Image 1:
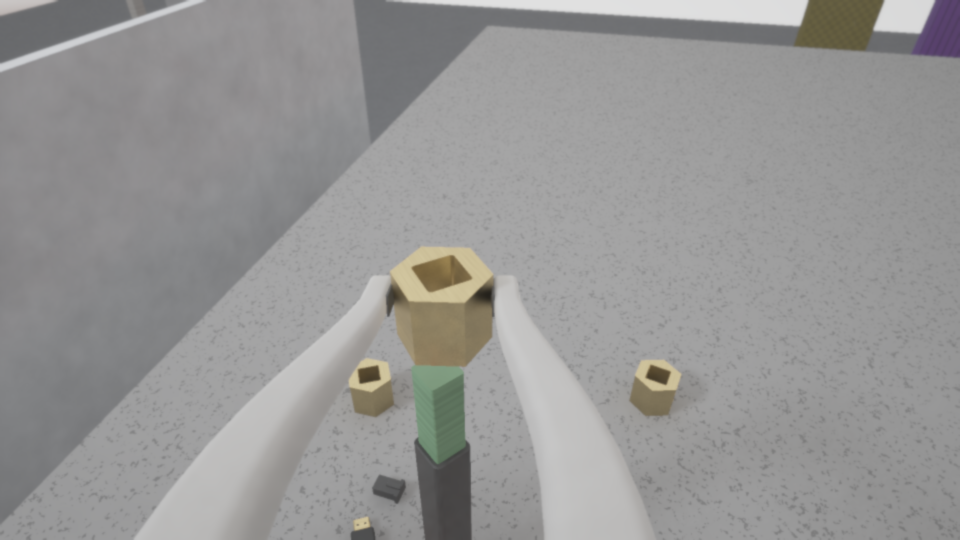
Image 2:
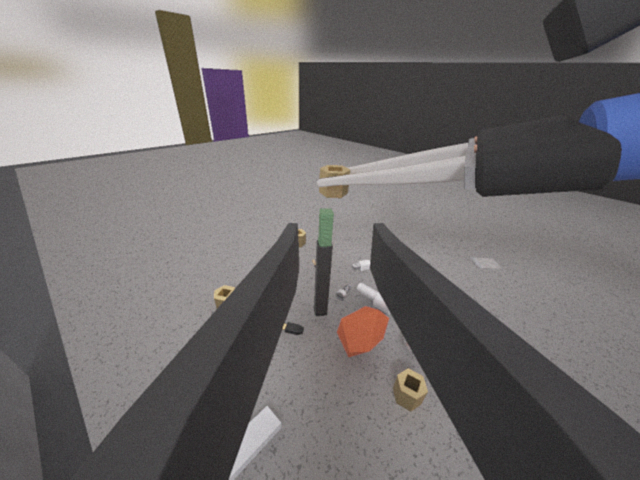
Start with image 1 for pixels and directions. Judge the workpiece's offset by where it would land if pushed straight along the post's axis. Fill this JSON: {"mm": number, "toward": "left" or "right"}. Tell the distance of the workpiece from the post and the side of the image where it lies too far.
{"mm": 3, "toward": "right"}
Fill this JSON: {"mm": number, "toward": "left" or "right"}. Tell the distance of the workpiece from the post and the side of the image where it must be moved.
{"mm": 3, "toward": "left"}
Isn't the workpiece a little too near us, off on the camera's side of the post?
Yes
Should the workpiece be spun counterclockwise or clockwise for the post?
Counterclockwise
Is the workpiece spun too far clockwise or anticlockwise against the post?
clockwise
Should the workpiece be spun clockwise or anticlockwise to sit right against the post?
anticlockwise
